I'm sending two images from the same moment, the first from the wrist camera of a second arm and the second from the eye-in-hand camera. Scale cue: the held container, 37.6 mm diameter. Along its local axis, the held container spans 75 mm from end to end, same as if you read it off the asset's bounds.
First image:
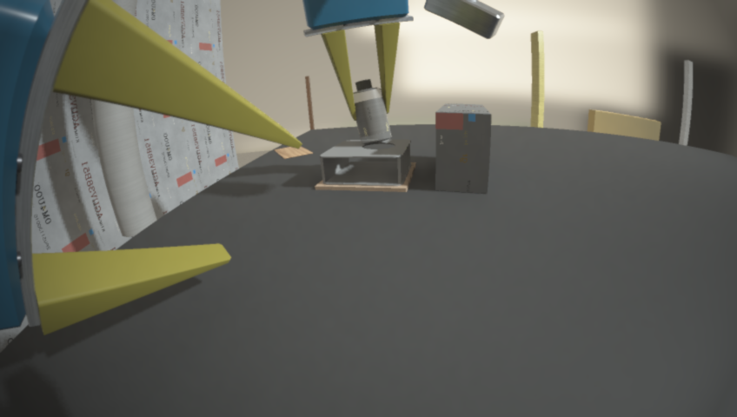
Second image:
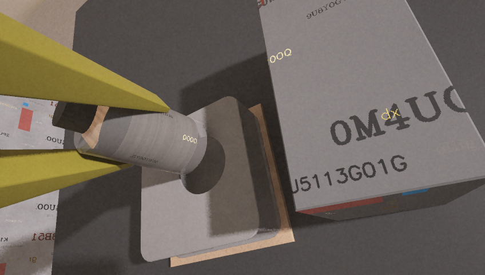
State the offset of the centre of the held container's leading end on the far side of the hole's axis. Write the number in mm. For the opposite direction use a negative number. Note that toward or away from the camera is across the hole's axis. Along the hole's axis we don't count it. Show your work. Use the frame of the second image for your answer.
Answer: The second image: leading end at [190, 147], hole at [200, 164]
The first image: leading end at [376, 141], hole at [378, 145]
Let g be the gap along the axis, d the offset away from the second image's camera, and s the offset downward in the second image
s ≈ -7.7 mm
In the second image it looks 10.7 mm out along the axis: 0.66 g + 0.75 d + 0.03 s = 10.7
In the first image it looks 5.8 mm out along the axis: 0.98 g + 0.15 d - 0.13 s = 5.8
Solving: g = 3.1 mm, d = 11.9 mm
So: +11.9
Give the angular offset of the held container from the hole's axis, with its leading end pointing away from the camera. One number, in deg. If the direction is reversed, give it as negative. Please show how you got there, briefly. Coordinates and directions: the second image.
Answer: If it were straight, the held container would be seen about 45° from end-on
It's seen about 55° from end-on
Its tail end leans 55 - 45 = 10° away from the camera, so its leading end points towards the camera
So: -10
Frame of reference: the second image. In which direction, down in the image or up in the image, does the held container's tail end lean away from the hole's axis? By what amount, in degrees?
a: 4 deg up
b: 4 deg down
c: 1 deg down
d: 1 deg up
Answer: b
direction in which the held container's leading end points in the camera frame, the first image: [0.22, 0.92, 0.31]
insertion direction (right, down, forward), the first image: [0.06, 0.92, 0.40]
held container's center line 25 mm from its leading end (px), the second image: [157, 137]
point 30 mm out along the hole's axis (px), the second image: [167, 152]
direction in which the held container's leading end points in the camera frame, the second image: [0.63, 0.28, 0.72]
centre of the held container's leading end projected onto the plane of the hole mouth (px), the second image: [193, 149]
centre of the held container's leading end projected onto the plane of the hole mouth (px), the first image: [376, 143]
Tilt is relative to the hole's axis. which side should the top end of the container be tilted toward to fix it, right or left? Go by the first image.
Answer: right
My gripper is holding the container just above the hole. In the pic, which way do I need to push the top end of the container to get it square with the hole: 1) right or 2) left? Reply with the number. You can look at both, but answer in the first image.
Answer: 1
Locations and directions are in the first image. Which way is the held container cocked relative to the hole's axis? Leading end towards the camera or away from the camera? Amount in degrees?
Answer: 5 deg towards
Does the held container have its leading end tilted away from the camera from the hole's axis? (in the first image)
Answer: no
